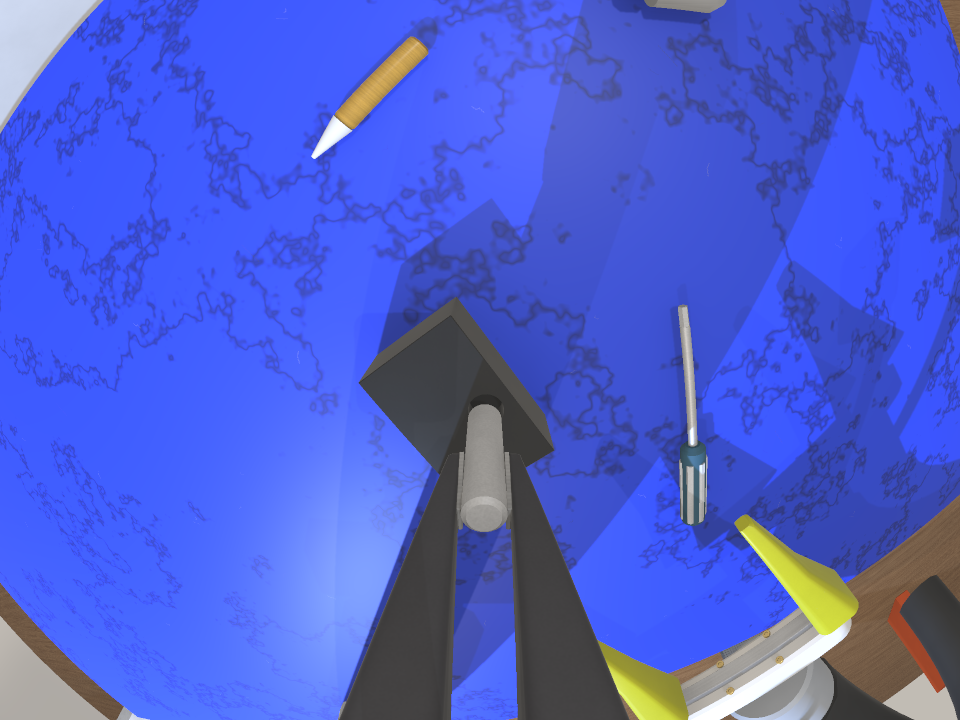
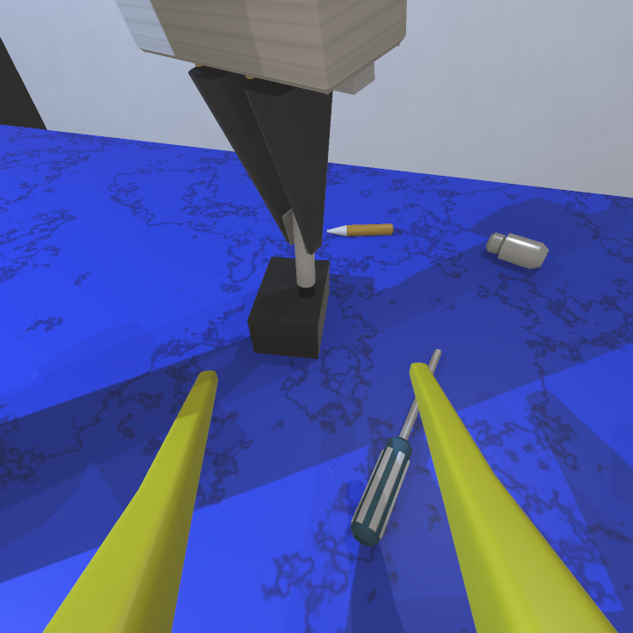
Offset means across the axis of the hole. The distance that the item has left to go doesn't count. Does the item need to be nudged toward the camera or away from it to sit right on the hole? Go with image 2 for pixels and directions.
Toward it
